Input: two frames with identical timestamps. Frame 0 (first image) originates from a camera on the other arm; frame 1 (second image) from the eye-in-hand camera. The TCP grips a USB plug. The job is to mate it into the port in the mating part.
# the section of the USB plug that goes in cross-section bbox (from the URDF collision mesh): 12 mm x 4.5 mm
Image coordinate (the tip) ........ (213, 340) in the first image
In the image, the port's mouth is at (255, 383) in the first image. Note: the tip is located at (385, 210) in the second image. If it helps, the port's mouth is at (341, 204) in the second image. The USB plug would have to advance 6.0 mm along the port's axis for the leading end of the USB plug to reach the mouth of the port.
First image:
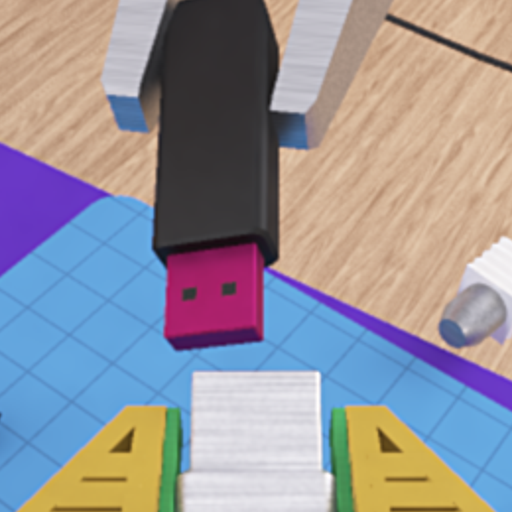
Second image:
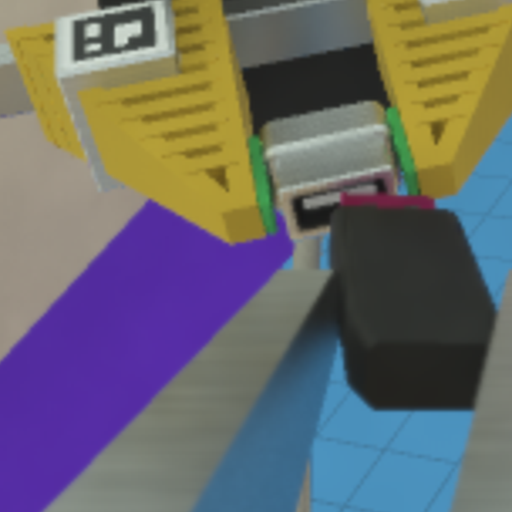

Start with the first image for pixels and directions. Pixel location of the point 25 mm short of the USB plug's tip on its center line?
(218, 173)

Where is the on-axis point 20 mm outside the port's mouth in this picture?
(255, 247)

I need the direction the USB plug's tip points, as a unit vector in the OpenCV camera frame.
[-0.01, 0.95, -0.32]

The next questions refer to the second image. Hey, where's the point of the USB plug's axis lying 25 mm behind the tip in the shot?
(404, 277)

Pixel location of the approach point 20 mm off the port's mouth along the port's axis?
(354, 261)

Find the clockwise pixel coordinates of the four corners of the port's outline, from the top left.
(290, 197), (384, 177), (392, 211), (299, 232)

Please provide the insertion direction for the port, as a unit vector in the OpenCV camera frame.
[-0.25, -0.40, 0.88]

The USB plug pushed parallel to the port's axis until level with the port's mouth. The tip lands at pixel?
(381, 194)

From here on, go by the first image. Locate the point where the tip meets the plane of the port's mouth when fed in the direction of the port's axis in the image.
(212, 382)

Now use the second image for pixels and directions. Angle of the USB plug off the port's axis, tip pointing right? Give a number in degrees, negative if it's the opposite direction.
0

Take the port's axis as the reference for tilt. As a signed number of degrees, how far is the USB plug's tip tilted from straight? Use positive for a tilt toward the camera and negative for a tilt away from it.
-3°

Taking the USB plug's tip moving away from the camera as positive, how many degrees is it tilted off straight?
3°

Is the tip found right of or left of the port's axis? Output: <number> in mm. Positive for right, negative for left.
5.4

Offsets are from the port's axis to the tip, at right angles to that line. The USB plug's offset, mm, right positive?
5.4 mm

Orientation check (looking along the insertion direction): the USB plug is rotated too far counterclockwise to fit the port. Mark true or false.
False

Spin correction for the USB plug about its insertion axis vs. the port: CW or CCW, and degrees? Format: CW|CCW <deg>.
CCW 15

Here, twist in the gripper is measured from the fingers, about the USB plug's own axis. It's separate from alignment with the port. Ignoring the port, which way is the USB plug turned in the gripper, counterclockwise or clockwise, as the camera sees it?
It's turned clockwise in the gripper.

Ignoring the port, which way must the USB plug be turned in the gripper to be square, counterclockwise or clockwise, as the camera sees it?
It must be turned counterclockwise in the gripper.
